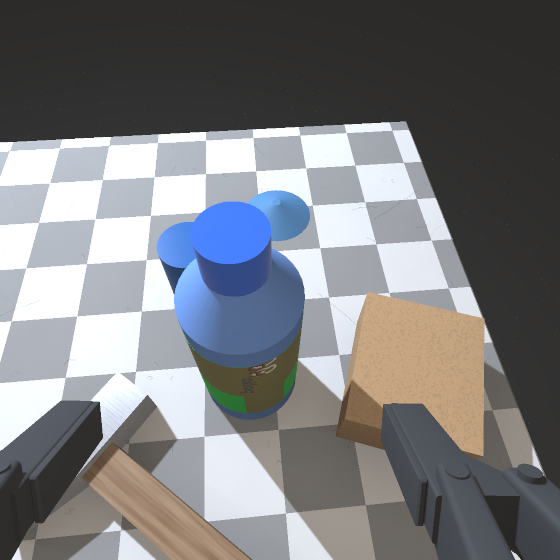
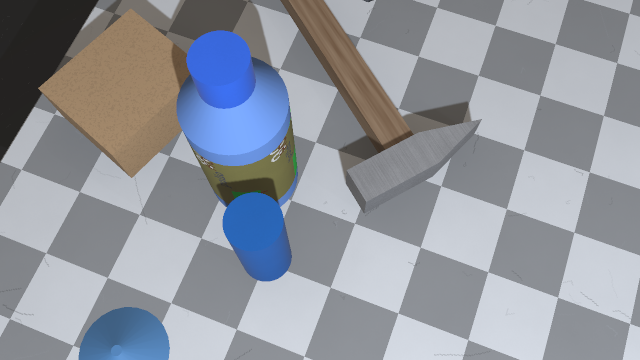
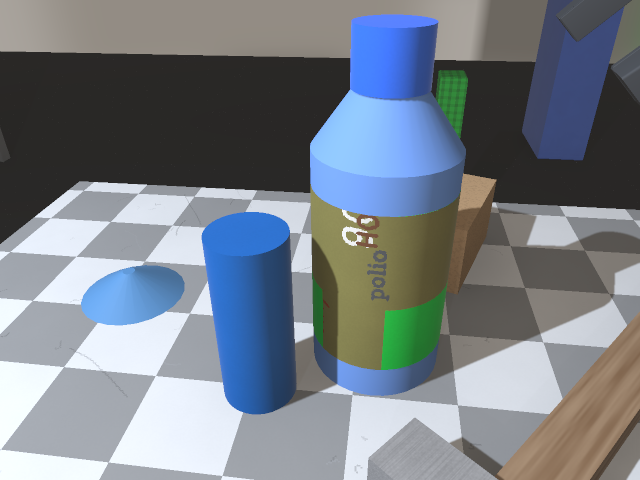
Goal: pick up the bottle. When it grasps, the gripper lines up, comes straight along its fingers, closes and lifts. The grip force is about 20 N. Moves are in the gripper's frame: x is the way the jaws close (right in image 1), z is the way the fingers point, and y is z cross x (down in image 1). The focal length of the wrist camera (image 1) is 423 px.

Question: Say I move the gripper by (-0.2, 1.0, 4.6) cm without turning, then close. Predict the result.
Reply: The fingers miss it, and close on air.
